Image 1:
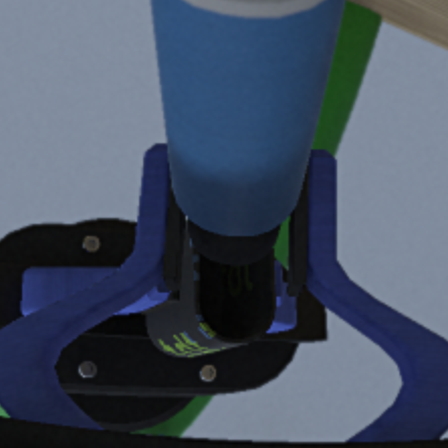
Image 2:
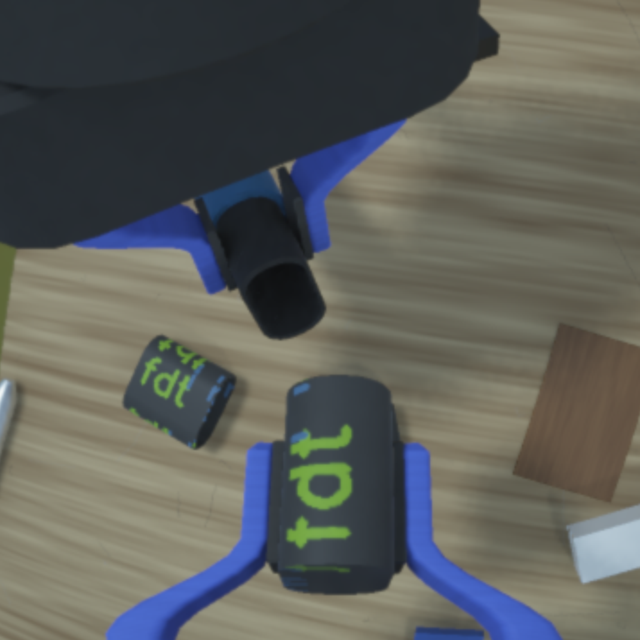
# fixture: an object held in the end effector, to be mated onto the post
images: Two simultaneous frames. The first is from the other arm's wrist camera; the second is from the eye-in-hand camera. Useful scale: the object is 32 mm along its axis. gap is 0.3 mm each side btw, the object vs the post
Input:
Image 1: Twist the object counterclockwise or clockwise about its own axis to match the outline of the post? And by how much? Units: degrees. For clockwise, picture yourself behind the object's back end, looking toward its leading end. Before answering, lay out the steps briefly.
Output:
Across its leading end, its midline runs from (233, 199) to (237, 344)
Matched to the post, that would run from (247, 202) to (222, 342)
So it's rolled about 12° clockwise
Answer: 12° counterclockwise
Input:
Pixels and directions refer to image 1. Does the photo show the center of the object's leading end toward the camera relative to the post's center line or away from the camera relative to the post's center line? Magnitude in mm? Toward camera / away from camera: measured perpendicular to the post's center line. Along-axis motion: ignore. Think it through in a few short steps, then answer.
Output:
Image 1: leading end at (235, 270), post at (240, 187)
Image 2: leading end at (338, 411), post at (285, 301)
Let g be the gap along the axis, d the offset away from image 1's camera, and s the offset to the right in image 1
s ≈ 0.4 mm
In image 1 it looks 17.9 mm out along the axis: 0.39 g - 0.92 d = 17.9
In image 2 it looks 23.0 mm out along the axis: 0.8 g + 0.6 d + 0.03 s = 23.0
Solving: g = 32.9 mm, d = -5.5 mm
Answer: 5.5 mm toward
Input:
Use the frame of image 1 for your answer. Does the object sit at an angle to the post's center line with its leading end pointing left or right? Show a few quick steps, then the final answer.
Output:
Leading end at (235, 270)
30 mm back along its center line: (185, 293)
If it were straight, that would be at (232, 304)
The difference has a component of 47.2 px left
At about 4.11 px/mm, that's 47.2 / 4.11 = 11.5 mm
Its back end leans asin(11.5 / 30) = 23° that way, so its leading end points right
Answer: right
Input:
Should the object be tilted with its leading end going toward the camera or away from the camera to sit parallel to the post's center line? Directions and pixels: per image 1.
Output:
away
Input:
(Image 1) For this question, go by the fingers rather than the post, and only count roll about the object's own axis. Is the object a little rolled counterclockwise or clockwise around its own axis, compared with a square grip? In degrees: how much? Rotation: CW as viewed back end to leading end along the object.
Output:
0°
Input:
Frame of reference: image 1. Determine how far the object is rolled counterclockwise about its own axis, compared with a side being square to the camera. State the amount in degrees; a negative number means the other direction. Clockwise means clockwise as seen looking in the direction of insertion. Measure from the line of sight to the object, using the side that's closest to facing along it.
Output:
+26
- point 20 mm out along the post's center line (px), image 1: (237, 225)
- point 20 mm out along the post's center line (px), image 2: (317, 372)
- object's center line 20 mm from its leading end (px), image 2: (337, 514)
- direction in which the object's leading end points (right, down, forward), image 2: [0.05, -0.82, 0.56]
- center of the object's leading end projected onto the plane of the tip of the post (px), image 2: (281, 285)
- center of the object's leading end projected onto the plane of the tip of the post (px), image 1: (240, 217)
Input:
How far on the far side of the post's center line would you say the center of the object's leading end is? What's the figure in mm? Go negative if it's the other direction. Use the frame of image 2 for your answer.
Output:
-5.5
